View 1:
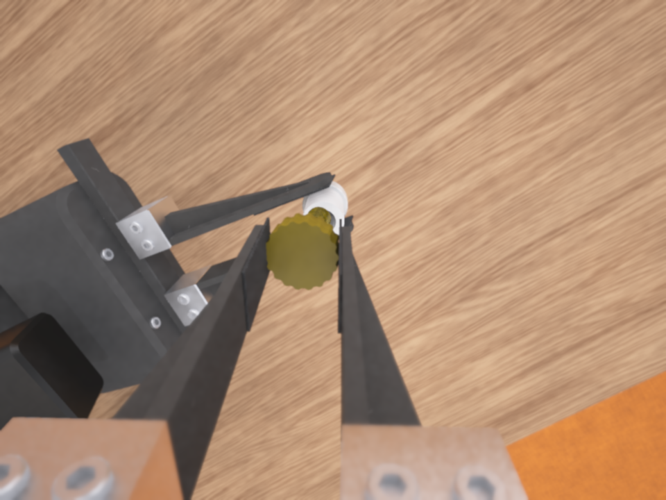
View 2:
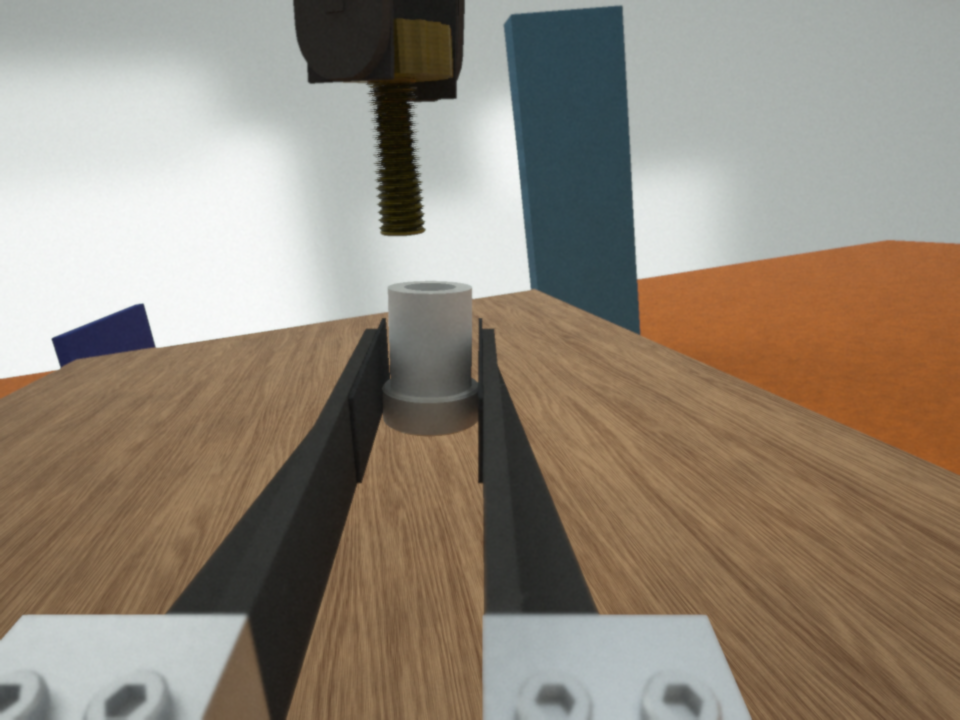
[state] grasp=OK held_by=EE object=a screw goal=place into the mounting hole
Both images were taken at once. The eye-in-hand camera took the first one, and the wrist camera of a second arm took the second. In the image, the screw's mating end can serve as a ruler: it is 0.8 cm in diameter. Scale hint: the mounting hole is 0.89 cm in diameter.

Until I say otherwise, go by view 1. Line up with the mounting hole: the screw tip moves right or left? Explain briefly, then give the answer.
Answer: Leading end at [319, 217], mounting hole at [323, 221]
Gap along the axis ≈ 8.9 mm
Pushed straight in, it lands at [320, 209]
Its miss has a component of 4.4 px left
Scale that way ≈ 2.93 px/mm
Offset = 4.4 / 2.93 = 1.5 mm
=> Right
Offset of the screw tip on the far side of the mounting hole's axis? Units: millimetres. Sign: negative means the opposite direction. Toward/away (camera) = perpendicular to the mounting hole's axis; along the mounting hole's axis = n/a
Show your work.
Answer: View 1: leading end at [319, 217], mounting hole at [323, 221]
View 2: leading end at [403, 232], mounting hole at [430, 286]
Let g be the gap along the axis, d the offset away from view 1's camera, and s the offset to the right in view 1
s ≈ -1.5 mm
In view 1 it looks -1.1 mm out along the axis: 0.34 g + 0.94 d + 0.01 s = -1.1
In view 2 it looks 9.0 mm out along the axis: 0.99 g - 0.09 d + 0.12 s = 9.0
Solving: g = 8.9 mm, d = -4.4 mm
=> -4.4
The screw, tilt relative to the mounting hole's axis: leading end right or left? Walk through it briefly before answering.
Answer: Leading end at [319, 217]
30 mm back along its center line: [301, 256]
If it were straight, that would be at [313, 257]
The difference has a component of 12.4 px left
At about 3.95 px/mm, that's 12.4 / 3.95 = 3.1 mm
Its tail end leans asin(3.1 / 30) = 6° that way, so its leading end points right
=> Right
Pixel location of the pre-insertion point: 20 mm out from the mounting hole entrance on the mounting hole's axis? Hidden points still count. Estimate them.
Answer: [320, 244]
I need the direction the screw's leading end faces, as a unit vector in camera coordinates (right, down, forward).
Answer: [0.12, -0.40, 0.91]
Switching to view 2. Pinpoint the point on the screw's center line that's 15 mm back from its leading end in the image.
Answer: [395, 137]
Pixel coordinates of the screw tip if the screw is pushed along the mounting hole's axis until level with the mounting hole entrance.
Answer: [404, 285]
